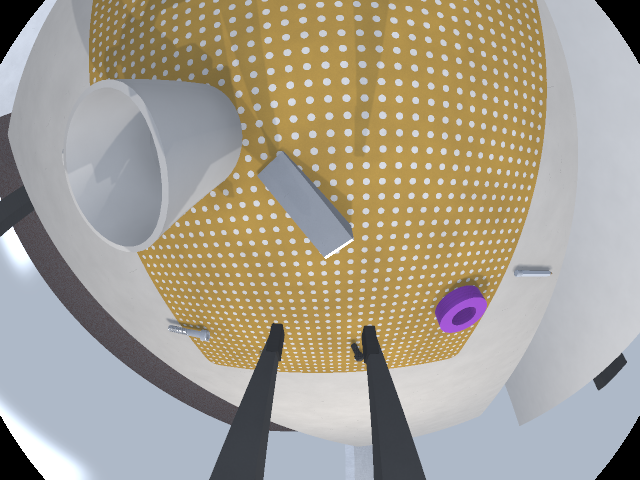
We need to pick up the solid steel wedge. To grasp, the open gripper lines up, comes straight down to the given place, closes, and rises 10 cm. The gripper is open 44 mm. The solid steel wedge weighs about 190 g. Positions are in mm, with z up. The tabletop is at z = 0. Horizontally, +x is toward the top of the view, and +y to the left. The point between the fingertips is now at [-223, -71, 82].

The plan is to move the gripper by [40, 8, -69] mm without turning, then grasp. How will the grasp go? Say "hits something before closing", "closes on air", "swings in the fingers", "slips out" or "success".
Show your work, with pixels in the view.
Open fingertips: [283, 211] and [345, 212]
Their height above the table: 12 mm
Way in: clear.
The fingers overlap it by 5 mm from their tips.
They meet a corner or a slope.
That's too steep for friction to hold.
Answer: slips out

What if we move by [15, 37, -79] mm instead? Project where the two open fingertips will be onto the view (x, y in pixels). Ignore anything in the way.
[253, 234] and [306, 235]

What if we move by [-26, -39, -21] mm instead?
[347, 327] and [406, 325]

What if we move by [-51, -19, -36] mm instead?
[319, 331] and [371, 330]

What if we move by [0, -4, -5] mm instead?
[292, 323] and [369, 324]

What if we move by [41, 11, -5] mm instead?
[253, 267] and [348, 270]

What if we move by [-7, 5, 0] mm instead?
[277, 335] and [353, 337]

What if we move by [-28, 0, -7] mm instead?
[290, 344] and [355, 346]

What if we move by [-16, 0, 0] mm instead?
[287, 344] and [358, 345]
